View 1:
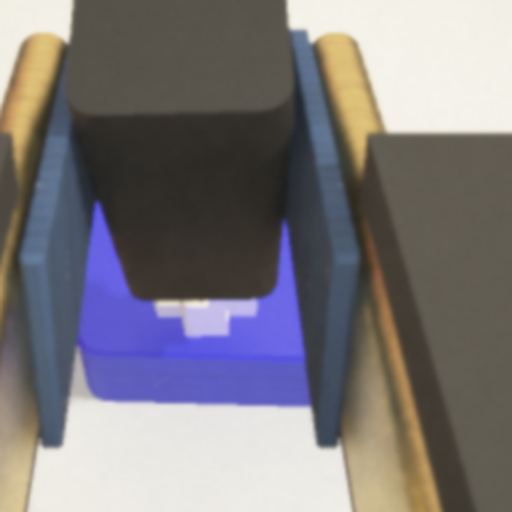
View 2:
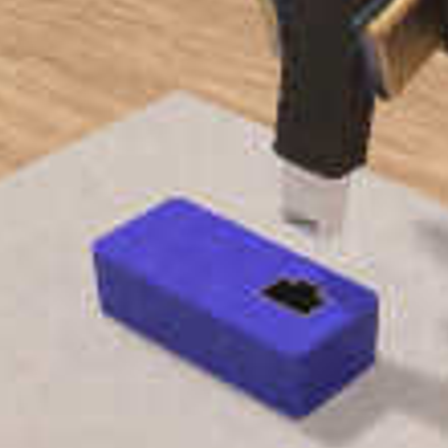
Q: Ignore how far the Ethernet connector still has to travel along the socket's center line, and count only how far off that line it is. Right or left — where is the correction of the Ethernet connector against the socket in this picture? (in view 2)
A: Left

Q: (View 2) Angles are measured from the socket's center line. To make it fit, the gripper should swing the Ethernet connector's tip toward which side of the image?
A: Right

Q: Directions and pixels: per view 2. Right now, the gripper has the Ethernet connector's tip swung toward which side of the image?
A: Left

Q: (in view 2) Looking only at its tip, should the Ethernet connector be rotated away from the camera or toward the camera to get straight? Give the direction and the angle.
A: Away from the camera, 4°

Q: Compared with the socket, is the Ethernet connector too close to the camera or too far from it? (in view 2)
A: Too far

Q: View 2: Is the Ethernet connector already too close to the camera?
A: No

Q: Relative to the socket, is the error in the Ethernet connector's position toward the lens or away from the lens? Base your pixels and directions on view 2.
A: Away from the lens
